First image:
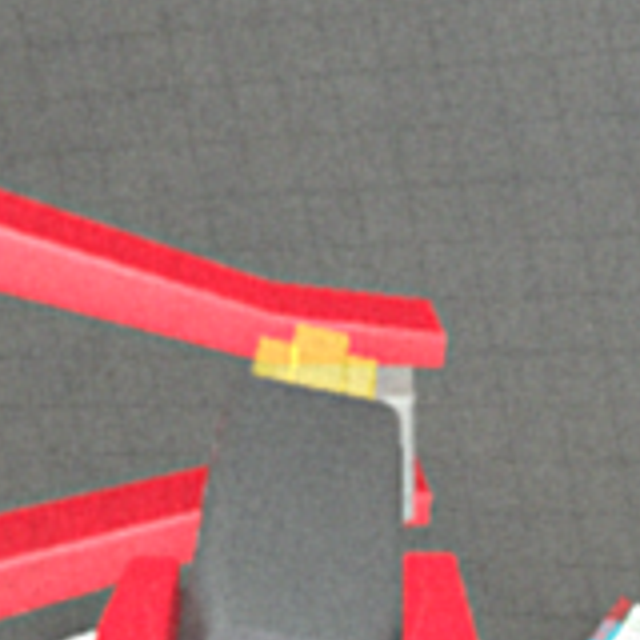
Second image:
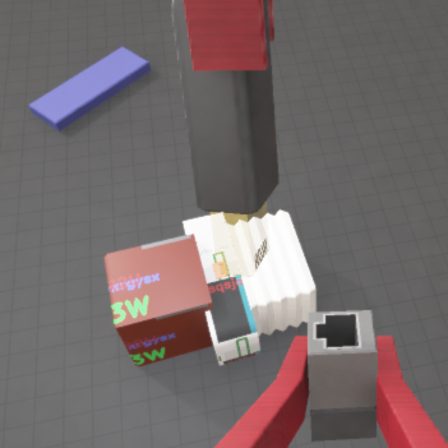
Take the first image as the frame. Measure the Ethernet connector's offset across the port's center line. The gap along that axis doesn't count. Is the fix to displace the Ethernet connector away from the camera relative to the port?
Yes
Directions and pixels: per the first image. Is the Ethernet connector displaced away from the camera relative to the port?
No
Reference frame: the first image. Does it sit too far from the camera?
No.
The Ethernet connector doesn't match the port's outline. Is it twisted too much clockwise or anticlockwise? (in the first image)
clockwise
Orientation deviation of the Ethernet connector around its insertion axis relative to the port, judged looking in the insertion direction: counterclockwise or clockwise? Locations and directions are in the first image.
clockwise
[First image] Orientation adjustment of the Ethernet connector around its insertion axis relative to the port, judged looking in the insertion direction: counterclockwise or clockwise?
counterclockwise
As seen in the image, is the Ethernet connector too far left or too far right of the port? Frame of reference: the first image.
Too far left
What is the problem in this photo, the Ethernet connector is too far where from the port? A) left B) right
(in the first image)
A
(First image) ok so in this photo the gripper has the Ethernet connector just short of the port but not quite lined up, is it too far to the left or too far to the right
too far to the left
